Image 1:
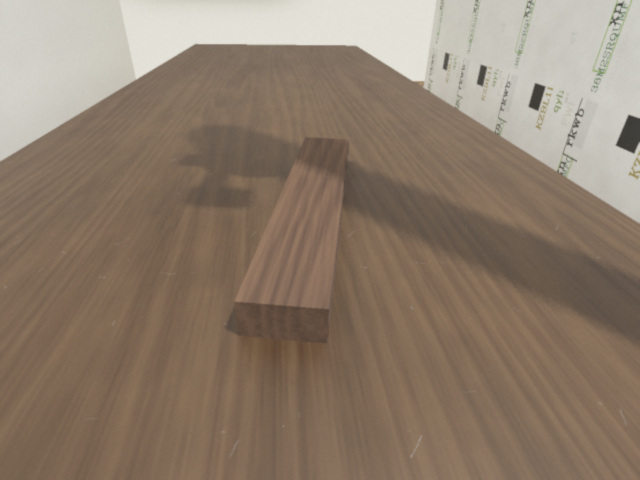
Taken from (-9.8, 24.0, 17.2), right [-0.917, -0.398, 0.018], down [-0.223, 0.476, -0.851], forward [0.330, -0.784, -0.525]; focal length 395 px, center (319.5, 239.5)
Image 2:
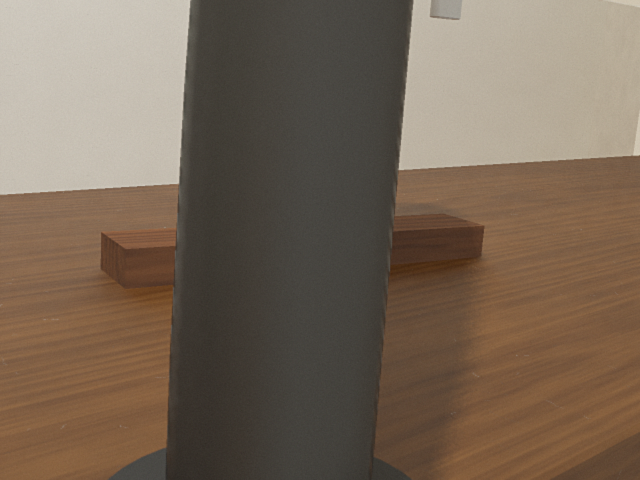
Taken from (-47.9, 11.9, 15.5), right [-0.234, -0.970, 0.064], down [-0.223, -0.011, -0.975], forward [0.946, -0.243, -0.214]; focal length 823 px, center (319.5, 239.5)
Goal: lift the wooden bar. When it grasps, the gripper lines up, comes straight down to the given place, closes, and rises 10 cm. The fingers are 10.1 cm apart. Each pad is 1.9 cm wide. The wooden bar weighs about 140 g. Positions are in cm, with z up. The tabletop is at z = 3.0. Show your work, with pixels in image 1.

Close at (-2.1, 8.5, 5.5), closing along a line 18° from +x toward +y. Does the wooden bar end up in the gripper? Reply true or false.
Open fingertips: (206, 249) and (395, 263)
Their height above the table: 2.5 cm
Way in: clear.
Between the pads: nothing. They close 0.3 cm short of it.
Answer: false
